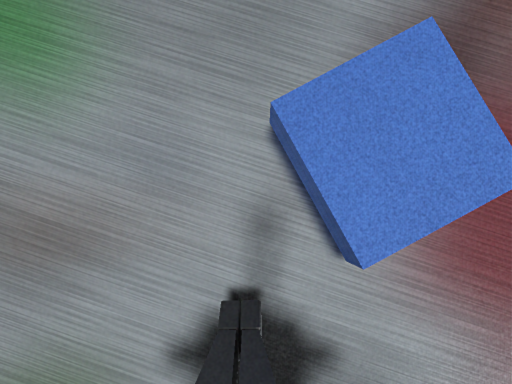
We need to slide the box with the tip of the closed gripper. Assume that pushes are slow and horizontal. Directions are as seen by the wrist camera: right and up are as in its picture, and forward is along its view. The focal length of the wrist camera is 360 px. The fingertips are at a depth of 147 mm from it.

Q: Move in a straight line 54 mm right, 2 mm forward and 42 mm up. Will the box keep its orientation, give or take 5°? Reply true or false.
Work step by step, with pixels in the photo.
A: The push goes from [241, 316] to [372, 213].
In the photo, it goes mostly right.
The center of mass is at [385, 147]. Projected to the push's height, it's at [381, 150].
The push's line passes below the center of mass.
Pushing right, below the center of mass, turns it counterclockwise.
Answer: false

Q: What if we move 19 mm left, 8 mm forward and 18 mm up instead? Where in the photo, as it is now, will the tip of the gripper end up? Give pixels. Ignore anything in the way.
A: [198, 267]
